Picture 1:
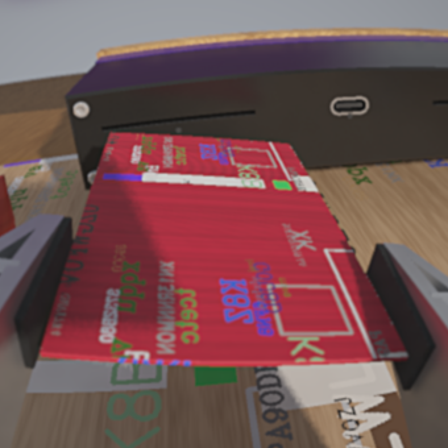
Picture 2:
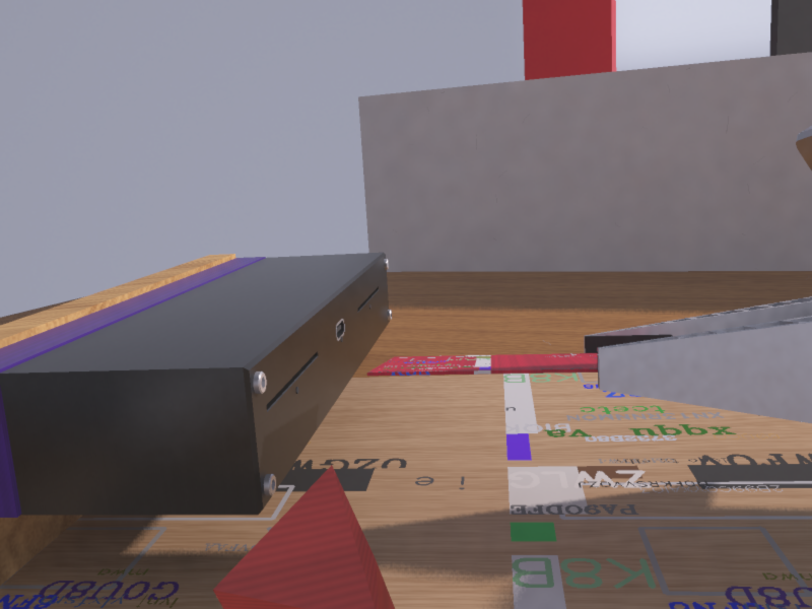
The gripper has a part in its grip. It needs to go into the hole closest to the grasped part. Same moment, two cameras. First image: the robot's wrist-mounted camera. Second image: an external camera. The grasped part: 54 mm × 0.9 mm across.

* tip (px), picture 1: [201, 138]
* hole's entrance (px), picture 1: [177, 120]
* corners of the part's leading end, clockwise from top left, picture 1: [115, 132], [284, 143], [283, 146], [115, 135]
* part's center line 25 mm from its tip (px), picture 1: [207, 173]
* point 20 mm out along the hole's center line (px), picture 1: [176, 139]
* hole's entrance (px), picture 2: [295, 377]
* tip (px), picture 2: [381, 365]
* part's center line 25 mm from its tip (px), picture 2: [467, 363]
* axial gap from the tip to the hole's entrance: 2.43 cm
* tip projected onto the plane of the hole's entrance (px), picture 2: [301, 367]
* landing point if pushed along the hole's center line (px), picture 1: [198, 114]

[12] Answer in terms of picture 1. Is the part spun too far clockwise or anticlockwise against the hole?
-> clockwise

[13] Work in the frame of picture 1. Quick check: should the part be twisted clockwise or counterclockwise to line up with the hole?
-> counterclockwise

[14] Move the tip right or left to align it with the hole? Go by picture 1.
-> left

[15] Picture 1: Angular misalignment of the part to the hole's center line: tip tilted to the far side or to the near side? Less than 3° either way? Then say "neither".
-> neither

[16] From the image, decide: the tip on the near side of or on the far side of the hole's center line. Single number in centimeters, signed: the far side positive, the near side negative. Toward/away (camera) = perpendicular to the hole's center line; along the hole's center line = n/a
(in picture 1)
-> -0.15

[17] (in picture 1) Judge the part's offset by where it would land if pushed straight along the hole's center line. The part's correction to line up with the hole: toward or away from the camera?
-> Away

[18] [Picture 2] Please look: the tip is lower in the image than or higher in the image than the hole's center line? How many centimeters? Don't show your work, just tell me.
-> 0.30 cm higher

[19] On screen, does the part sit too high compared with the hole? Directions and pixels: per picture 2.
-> Yes
